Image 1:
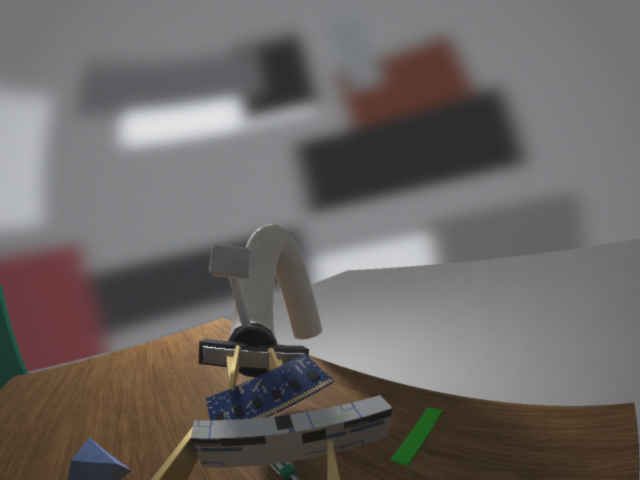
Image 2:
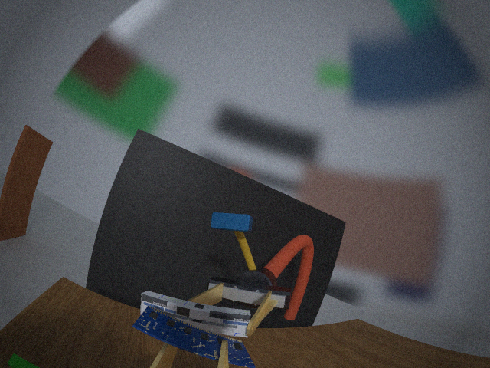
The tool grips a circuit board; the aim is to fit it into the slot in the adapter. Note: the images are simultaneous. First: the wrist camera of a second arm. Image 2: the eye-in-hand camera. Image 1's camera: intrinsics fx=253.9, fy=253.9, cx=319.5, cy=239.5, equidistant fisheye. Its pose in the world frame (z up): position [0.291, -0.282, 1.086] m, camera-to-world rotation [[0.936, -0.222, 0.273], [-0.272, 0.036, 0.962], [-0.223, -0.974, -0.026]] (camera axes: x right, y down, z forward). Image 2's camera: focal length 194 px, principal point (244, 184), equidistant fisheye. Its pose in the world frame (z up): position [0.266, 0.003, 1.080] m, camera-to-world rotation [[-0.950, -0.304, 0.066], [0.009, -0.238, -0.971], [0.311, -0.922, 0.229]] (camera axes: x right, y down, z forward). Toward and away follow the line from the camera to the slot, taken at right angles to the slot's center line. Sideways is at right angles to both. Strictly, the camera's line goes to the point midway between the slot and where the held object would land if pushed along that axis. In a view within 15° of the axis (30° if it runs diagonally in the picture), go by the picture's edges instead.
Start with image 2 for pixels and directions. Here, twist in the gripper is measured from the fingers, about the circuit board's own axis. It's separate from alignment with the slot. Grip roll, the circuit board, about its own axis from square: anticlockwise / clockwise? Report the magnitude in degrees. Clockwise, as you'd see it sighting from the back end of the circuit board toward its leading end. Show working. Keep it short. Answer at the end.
Across its leading end, its midline runs from (150, 306) to (239, 340)
Square in the fingers, that would run from (148, 324) to (243, 324)
So it's rolled about 25° clockwise
Answer: 25° clockwise
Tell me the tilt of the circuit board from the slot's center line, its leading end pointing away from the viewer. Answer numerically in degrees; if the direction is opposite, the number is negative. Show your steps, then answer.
Leading end at (195, 327)
30 mm back along its center line: (195, 343)
If it were straight, that would be at (186, 342)
The difference has a component of 3.2 px toward the viewer
At about 1.08 px/mm, that's 3.2 / 1.08 = 3.0 mm
Its back end leans asin(3.0 / 30) = 6° that way, so its leading end points away from the viewer
Answer: 6
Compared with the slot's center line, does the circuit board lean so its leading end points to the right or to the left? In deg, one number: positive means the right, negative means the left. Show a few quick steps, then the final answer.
Leading end at (195, 327)
30 mm back along its center line: (195, 343)
If it were straight, that would be at (186, 342)
The difference has a component of 7.6 px to the right
At about 1.44 px/mm, that's 7.6 / 1.44 = 5.3 mm
Its back end leans asin(5.3 / 30) = 10° that way, so its leading end points to the left
Answer: -10
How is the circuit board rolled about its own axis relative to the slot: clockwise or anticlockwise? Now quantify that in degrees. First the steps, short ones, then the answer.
Across its leading end, its midline runs from (150, 306) to (239, 340)
Matched to the slot, that would run from (147, 318) to (242, 330)
So it's rolled about 17° clockwise
Answer: 17° clockwise
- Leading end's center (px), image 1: (275, 412)
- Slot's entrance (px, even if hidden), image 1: (294, 427)
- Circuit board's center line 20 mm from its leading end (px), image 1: (265, 395)
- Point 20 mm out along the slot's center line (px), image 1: (288, 407)
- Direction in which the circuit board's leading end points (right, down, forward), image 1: [0.47, 0.04, -0.88]
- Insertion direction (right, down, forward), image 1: [0.28, 0.02, -0.96]
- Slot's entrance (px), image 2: (189, 319)
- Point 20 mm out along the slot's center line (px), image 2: (184, 327)
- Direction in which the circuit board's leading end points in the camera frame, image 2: [-0.23, 0.29, 0.93]
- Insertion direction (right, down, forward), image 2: [-0.03, 0.29, 0.96]
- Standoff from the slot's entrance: 15.5 mm
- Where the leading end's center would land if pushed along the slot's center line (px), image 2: (198, 320)
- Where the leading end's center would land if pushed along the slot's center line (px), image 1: (279, 429)
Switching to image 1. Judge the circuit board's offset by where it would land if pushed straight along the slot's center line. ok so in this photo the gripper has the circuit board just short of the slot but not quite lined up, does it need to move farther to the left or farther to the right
farther to the right
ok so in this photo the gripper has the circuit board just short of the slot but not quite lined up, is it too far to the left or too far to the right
too far to the left
